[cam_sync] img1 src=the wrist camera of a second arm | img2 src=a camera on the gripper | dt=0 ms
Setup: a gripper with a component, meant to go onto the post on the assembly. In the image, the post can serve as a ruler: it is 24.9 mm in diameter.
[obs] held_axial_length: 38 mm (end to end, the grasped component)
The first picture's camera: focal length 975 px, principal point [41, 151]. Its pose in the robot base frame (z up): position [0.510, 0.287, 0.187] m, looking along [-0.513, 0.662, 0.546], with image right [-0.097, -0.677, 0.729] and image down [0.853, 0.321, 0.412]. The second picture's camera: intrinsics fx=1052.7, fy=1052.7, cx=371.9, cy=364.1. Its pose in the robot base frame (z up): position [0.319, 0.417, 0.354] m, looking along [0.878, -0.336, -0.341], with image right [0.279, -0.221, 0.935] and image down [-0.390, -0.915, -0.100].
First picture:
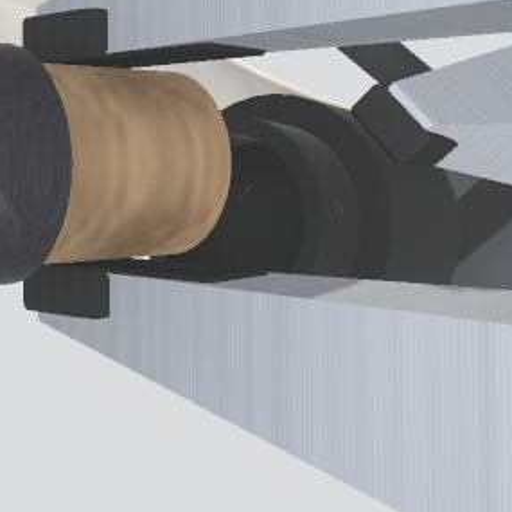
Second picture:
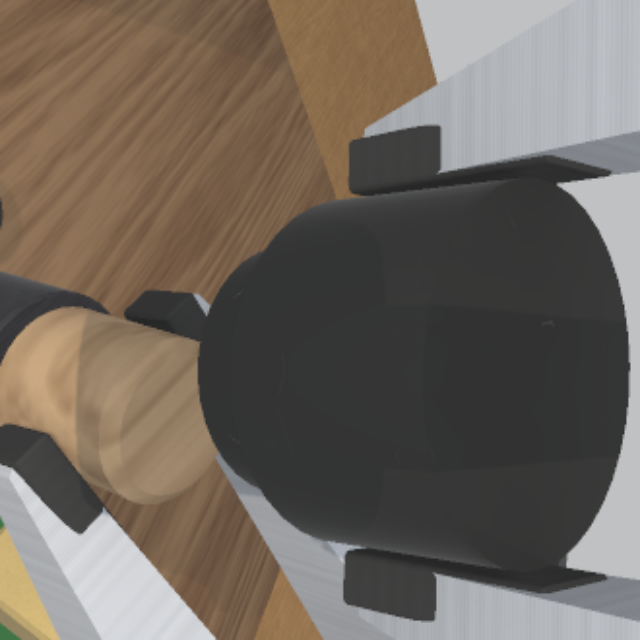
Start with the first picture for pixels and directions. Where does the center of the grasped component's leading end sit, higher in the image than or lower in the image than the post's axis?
lower

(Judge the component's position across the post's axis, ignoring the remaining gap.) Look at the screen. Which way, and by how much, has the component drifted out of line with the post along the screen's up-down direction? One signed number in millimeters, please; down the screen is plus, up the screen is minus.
+9 mm

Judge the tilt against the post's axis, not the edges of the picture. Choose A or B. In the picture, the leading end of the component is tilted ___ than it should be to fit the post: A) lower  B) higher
B

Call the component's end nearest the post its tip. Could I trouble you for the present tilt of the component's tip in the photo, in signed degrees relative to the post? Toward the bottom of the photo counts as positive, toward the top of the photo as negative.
-5°

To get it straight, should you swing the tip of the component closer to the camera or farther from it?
farther

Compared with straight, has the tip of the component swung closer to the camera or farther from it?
closer

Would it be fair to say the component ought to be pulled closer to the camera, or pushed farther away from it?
pulled
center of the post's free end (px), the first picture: [175, 162]
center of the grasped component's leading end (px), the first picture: [226, 220]
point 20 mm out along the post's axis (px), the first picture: [274, 162]
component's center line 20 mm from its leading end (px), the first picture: [291, 225]
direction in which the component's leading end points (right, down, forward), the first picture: [-0.69, -0.09, -0.72]
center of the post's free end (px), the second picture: [177, 425]
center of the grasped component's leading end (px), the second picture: [291, 369]
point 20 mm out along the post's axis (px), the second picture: [280, 462]
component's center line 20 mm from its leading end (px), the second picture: [409, 372]
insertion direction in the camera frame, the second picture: [-0.79, -0.21, 0.58]
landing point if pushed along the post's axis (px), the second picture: [195, 342]
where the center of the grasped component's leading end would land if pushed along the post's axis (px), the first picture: [136, 225]

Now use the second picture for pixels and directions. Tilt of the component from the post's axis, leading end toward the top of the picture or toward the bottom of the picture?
down

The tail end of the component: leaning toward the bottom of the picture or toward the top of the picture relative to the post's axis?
up
